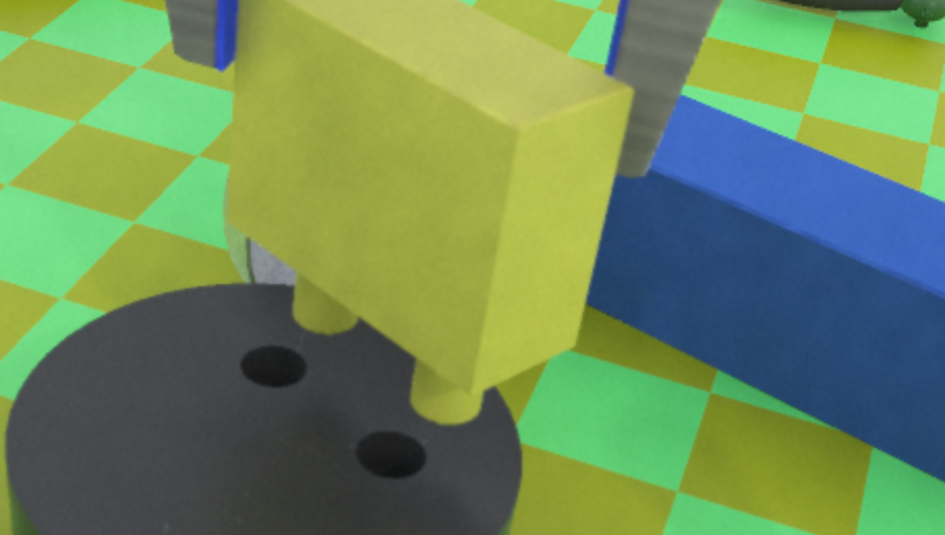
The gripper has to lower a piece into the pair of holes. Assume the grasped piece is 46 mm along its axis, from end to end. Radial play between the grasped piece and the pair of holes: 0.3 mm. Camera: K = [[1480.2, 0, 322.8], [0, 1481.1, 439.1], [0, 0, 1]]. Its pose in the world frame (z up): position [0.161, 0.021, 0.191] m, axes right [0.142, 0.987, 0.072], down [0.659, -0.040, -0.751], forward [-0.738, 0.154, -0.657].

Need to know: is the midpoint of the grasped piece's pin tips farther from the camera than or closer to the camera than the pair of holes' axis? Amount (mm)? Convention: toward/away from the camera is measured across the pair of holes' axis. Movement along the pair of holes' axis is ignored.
0.7 mm closer
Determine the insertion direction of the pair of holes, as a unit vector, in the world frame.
[0.00, 0.00, -1.00]
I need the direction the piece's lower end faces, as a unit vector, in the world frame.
[0.04, -0.02, -1.00]
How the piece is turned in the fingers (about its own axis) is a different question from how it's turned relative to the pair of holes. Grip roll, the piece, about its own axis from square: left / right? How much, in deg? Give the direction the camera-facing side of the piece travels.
28° left
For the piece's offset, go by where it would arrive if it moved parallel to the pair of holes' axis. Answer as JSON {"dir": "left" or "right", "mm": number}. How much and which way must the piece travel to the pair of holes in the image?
{"dir": "left", "mm": 6.3}
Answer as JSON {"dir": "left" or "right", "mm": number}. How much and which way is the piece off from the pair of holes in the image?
{"dir": "right", "mm": 6.3}
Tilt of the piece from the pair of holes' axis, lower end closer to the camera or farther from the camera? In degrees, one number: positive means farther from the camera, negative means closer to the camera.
-2
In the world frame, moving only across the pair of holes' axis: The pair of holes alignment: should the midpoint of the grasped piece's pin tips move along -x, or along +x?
-x
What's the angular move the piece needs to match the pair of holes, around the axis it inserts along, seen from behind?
3 degrees counterclockwise
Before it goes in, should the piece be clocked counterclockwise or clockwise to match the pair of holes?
counterclockwise
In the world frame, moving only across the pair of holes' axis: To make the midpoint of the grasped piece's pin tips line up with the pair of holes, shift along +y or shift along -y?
-y
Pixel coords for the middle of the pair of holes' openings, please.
[330, 408]
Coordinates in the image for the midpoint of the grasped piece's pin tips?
[382, 360]
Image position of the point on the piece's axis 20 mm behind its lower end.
[400, 229]
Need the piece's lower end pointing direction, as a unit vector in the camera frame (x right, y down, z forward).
[-0.08, 0.78, 0.62]
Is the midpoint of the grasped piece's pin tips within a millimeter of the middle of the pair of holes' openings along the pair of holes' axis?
No
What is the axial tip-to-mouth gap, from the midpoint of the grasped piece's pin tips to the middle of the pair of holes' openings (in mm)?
9.8
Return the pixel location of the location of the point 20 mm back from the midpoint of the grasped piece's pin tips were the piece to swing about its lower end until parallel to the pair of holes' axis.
[398, 233]
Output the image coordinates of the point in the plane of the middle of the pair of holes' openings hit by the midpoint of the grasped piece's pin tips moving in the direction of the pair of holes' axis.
[375, 417]
